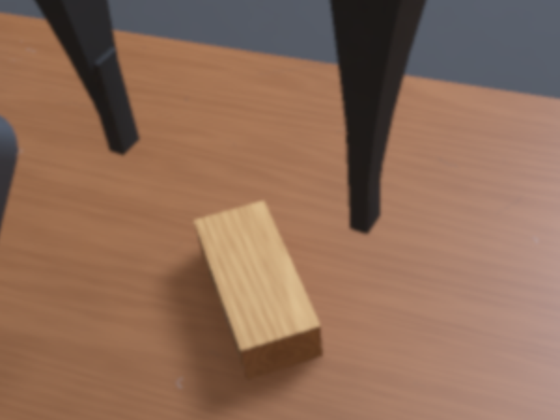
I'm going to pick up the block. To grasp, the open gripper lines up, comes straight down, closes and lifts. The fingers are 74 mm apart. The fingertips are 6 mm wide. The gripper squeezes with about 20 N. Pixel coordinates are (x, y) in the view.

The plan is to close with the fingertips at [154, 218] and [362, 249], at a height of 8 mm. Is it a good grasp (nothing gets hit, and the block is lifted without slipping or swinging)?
No
